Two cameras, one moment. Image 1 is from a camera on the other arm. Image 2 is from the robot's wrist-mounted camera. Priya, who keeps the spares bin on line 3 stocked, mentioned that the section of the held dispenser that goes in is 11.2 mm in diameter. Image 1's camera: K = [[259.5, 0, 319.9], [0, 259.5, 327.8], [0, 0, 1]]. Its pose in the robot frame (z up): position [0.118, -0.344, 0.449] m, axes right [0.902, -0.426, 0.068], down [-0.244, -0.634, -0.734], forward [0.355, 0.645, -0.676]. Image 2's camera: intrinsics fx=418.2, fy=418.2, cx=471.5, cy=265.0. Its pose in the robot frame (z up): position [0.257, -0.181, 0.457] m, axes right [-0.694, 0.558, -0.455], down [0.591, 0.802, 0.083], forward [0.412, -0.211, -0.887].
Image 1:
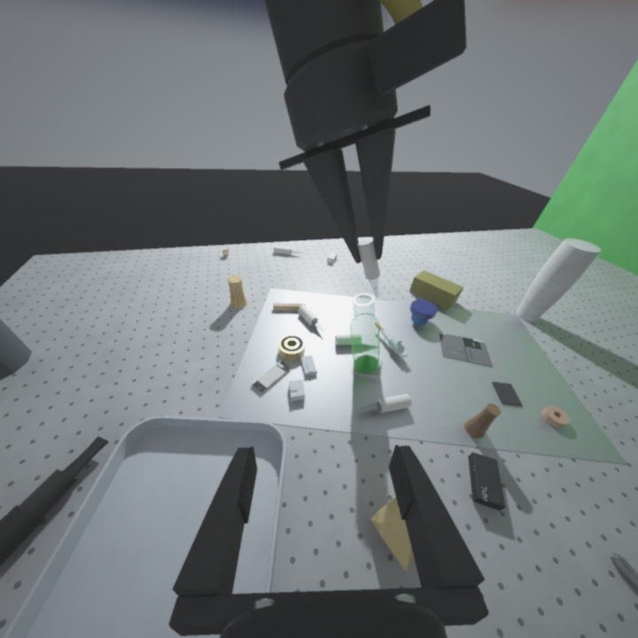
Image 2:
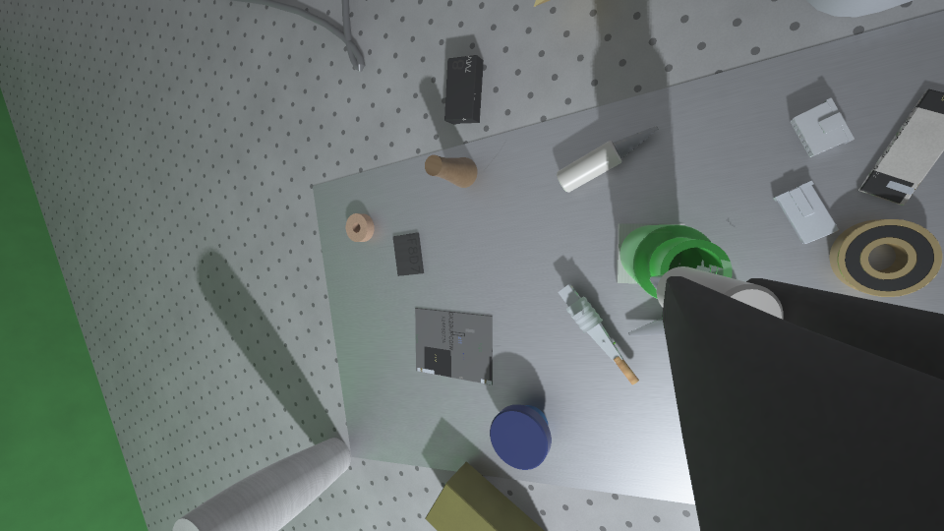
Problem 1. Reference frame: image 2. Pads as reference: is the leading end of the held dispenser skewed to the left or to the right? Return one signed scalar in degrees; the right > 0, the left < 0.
0
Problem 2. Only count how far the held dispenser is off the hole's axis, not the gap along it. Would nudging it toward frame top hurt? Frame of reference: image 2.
No
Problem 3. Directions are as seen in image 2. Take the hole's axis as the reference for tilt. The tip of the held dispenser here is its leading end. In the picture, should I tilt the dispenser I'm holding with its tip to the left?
No
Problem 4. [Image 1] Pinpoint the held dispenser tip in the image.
[377, 297]
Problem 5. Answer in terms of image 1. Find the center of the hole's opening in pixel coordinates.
[363, 299]
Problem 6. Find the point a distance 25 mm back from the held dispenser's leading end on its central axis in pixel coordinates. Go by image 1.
[372, 276]
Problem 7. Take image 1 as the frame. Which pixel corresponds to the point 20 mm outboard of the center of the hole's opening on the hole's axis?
[362, 282]
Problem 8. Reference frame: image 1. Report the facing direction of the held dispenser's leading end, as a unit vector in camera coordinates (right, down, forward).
[0.30, 0.77, 0.57]
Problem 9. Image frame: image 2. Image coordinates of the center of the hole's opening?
[695, 272]
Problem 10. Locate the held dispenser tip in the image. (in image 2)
[652, 279]
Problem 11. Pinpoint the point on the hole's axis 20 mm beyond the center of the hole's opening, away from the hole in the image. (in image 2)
[712, 279]
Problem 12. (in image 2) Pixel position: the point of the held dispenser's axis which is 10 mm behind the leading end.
[663, 283]
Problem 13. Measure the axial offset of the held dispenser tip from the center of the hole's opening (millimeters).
0.9
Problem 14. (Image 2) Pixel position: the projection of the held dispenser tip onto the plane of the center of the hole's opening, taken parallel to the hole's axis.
[652, 279]
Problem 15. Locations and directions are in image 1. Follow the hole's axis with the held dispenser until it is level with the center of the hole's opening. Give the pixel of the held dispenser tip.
[377, 298]
